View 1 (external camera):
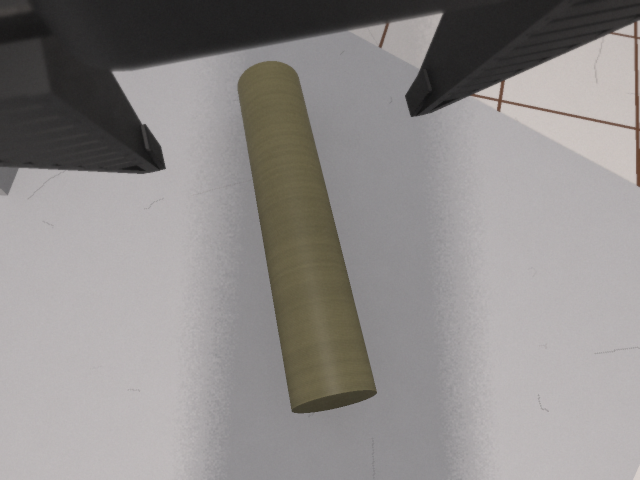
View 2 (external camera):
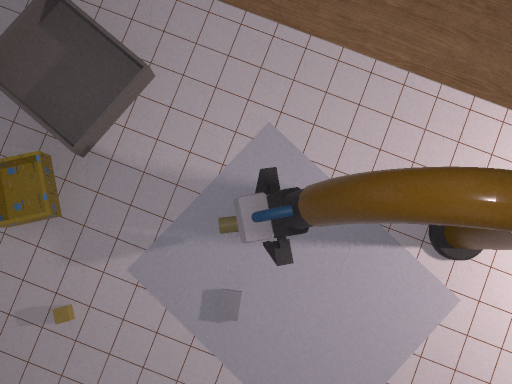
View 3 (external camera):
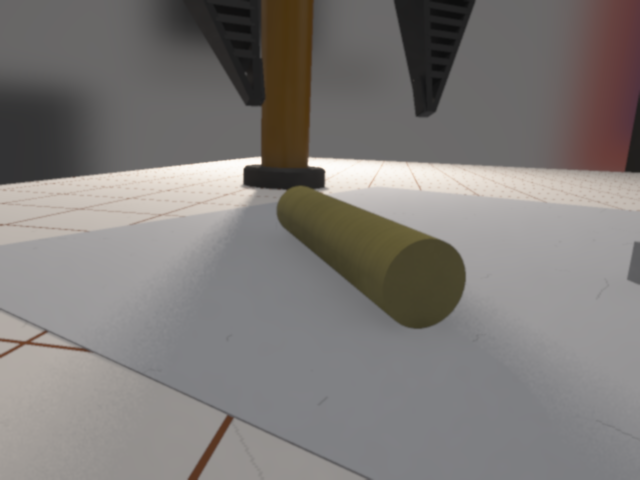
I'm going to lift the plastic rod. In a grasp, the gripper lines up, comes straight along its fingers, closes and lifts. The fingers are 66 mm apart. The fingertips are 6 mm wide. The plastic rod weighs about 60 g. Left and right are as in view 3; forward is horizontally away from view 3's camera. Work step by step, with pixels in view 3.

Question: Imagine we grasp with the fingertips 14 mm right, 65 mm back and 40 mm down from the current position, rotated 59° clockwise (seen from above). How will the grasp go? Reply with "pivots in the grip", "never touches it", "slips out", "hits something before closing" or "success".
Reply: Open fingertips: (310, 231) and (542, 277)
Their height above the table: 23 mm
Way in: clear.
The fingers overlap it by 5 mm from their tips.
They meet a corner or a slope.
That's too steep for friction to hold.
Answer: slips out
